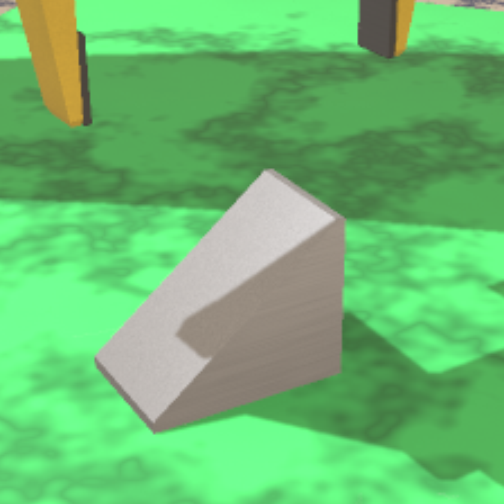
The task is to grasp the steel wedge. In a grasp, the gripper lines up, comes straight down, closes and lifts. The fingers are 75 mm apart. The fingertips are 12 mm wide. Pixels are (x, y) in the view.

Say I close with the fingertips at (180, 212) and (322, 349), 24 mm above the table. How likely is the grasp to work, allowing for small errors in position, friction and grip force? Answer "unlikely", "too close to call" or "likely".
likely
